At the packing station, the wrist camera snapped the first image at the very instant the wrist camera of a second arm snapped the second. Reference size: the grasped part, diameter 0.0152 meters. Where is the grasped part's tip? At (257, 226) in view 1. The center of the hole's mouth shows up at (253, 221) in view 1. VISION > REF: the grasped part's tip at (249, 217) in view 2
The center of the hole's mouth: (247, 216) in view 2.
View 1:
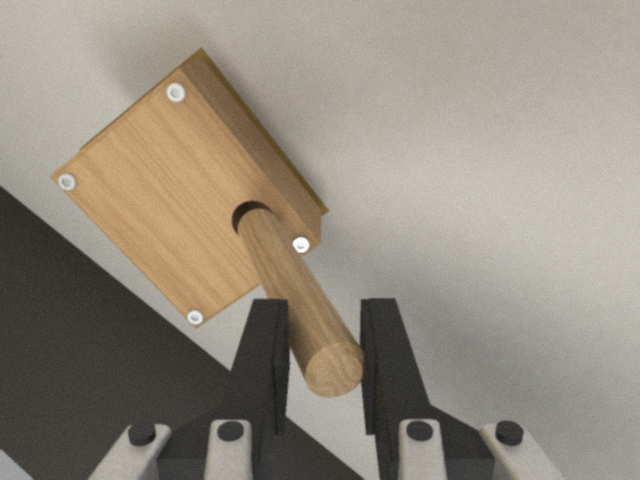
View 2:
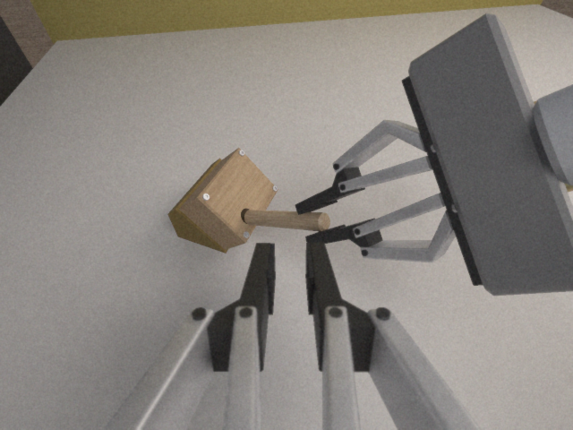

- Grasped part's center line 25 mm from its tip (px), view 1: (272, 253)
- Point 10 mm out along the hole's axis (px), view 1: (250, 231)
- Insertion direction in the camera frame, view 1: [0.01, -0.40, 0.92]
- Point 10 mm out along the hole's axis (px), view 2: (253, 213)
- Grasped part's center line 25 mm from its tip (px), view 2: (265, 218)
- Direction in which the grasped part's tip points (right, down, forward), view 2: [-0.72, -0.04, 0.70]
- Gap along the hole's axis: 3 mm
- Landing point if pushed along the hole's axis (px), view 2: (247, 217)
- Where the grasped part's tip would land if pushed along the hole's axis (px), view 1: (258, 223)
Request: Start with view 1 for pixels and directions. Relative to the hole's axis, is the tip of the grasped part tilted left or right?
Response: Left
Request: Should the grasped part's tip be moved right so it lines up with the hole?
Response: No
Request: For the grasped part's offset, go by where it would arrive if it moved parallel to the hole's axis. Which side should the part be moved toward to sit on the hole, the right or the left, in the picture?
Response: left
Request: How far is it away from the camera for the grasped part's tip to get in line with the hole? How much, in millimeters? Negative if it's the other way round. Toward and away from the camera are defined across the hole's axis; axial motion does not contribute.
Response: 0
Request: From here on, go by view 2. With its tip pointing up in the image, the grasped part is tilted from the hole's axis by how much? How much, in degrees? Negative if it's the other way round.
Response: 17
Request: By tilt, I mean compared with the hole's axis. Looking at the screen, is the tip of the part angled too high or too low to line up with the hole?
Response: Too high
